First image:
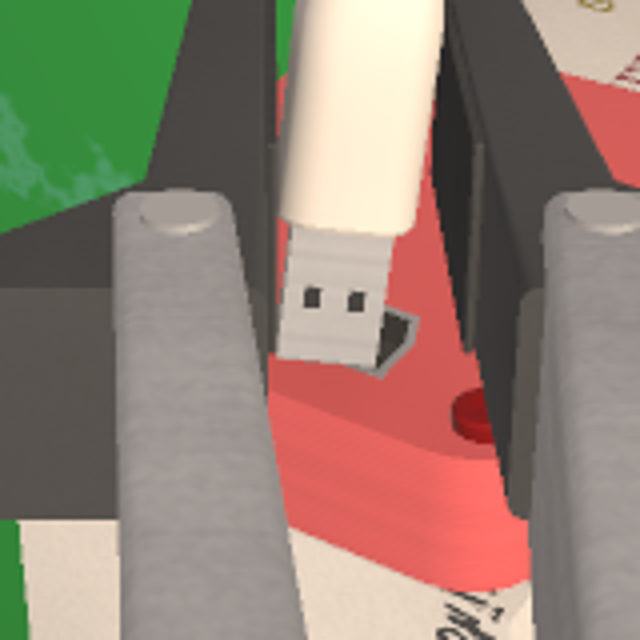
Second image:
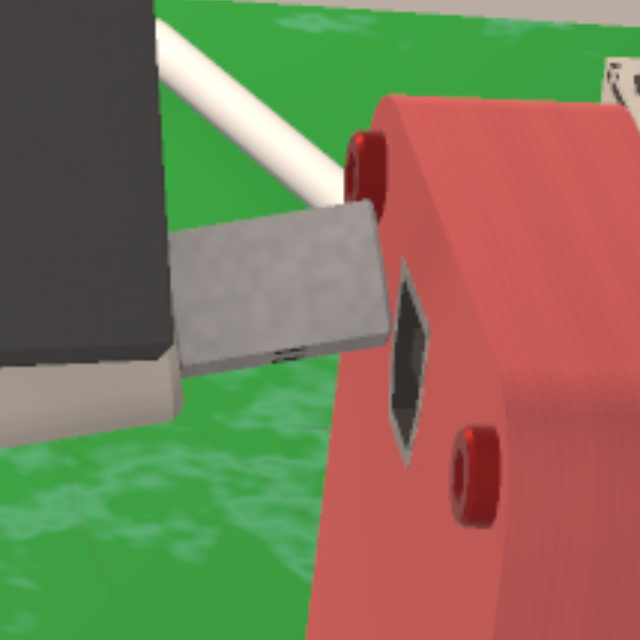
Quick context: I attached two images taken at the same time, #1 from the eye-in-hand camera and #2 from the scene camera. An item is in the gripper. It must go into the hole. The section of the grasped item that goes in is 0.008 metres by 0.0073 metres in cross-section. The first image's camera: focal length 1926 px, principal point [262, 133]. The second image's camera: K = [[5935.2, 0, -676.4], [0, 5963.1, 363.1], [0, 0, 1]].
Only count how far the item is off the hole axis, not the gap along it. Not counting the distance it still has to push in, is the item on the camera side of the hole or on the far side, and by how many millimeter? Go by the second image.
On the camera side, 2.2 mm.
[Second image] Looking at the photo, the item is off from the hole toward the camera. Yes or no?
Yes
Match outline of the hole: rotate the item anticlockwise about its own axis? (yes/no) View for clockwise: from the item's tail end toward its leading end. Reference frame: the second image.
No
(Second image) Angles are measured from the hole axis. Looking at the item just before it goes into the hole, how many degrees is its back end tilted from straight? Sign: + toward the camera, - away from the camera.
-6°
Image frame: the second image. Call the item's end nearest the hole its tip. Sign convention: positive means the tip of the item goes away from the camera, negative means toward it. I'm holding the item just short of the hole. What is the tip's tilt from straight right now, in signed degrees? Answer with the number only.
-6
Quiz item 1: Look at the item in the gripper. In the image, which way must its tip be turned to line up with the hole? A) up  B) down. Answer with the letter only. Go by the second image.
B
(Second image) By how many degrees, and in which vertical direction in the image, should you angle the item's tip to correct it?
12° down
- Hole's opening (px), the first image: [357, 331]
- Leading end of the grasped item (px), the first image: [323, 344]
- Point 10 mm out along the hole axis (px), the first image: [358, 232]
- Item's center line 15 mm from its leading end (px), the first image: [346, 174]
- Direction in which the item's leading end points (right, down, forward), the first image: [-0.11, 0.94, 0.32]
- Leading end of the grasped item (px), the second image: [380, 274]
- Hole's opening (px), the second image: [407, 368]
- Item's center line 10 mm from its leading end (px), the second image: [201, 303]
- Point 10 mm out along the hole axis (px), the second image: [229, 360]
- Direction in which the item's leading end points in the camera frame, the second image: [0.98, -0.16, -0.10]
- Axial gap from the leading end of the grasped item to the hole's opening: 2.1 mm
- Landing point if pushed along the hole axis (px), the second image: [418, 275]
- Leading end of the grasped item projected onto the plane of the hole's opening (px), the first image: [323, 366]
